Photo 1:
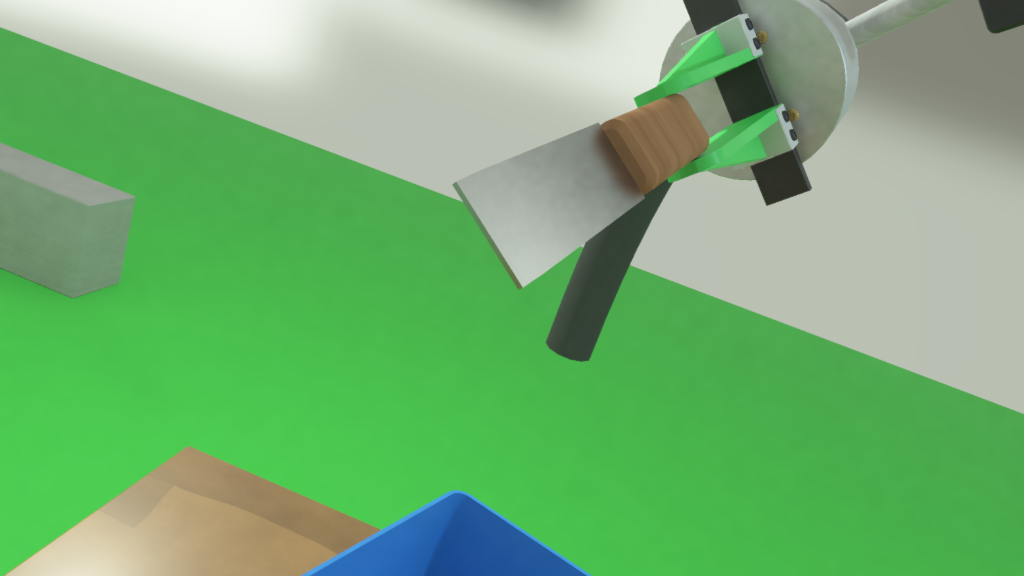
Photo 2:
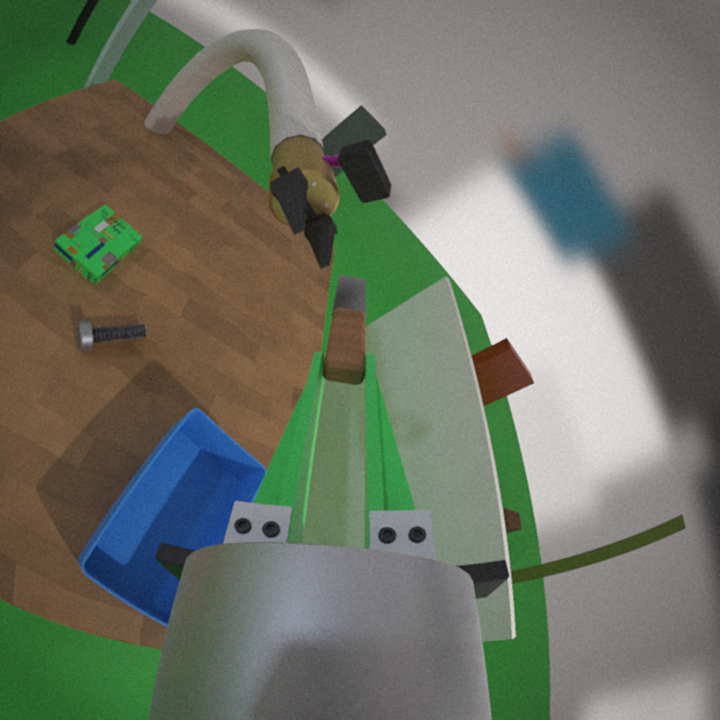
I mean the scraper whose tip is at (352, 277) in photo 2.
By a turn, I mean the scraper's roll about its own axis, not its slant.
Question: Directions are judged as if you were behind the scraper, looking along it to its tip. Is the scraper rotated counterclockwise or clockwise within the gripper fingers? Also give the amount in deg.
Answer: clockwise, 9°

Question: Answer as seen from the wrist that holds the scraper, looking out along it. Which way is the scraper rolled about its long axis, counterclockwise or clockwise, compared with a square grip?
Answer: clockwise

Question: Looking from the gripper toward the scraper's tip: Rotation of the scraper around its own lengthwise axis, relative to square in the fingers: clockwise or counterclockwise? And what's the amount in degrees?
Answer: clockwise, 9°
